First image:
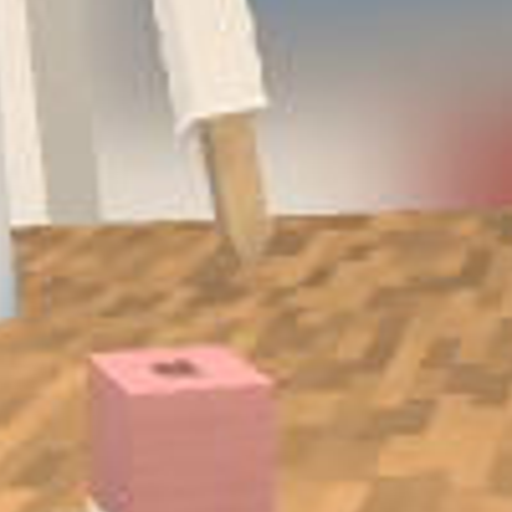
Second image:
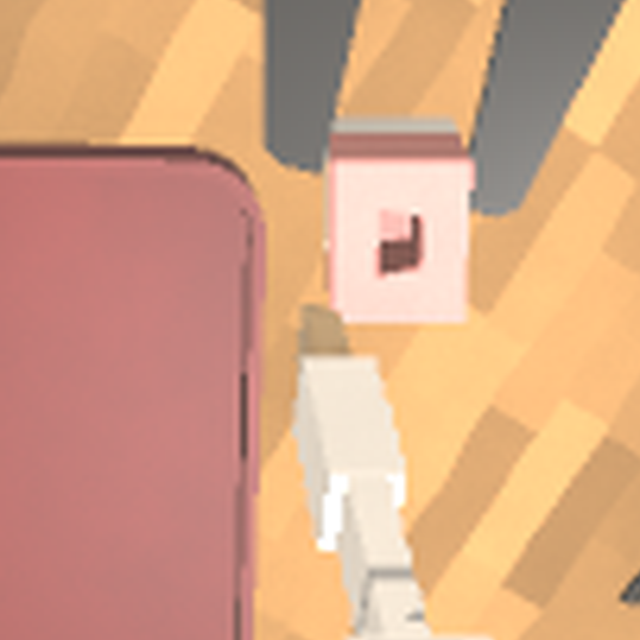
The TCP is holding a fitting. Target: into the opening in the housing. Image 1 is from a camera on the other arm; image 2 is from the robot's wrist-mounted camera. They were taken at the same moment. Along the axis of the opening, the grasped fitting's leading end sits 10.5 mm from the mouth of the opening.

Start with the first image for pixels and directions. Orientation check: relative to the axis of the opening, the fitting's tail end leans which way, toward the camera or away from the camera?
away
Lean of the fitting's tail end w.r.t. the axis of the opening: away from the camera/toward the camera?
away
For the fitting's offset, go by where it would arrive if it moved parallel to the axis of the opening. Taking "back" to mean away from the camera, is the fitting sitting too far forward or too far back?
too far back
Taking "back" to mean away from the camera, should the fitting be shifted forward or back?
forward
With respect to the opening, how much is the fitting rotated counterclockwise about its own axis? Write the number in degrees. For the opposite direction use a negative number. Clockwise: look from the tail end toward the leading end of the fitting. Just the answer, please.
-4.5
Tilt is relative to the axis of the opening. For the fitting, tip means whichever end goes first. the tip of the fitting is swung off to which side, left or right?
right
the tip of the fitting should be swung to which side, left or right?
left
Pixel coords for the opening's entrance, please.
(176, 368)
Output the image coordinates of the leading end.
(249, 264)
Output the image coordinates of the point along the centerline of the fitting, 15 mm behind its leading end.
(226, 141)
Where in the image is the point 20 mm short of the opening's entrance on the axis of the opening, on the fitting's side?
(177, 197)
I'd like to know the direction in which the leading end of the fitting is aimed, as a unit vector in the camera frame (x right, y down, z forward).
[0.20, 0.98, 0.09]
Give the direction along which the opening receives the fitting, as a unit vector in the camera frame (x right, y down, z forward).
[0.02, 0.93, 0.36]
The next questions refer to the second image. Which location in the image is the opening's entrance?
(400, 243)
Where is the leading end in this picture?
(314, 315)
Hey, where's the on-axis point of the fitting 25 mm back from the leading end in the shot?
(343, 434)
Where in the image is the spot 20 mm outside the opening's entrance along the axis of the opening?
(410, 283)
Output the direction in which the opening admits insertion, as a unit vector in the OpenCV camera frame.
[-0.01, -0.47, 0.88]
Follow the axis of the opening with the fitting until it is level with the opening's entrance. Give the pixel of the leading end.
(312, 293)
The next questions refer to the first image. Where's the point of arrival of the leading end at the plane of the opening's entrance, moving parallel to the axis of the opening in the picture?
(247, 349)
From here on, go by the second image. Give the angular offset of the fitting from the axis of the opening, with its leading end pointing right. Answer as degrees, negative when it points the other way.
-6.7
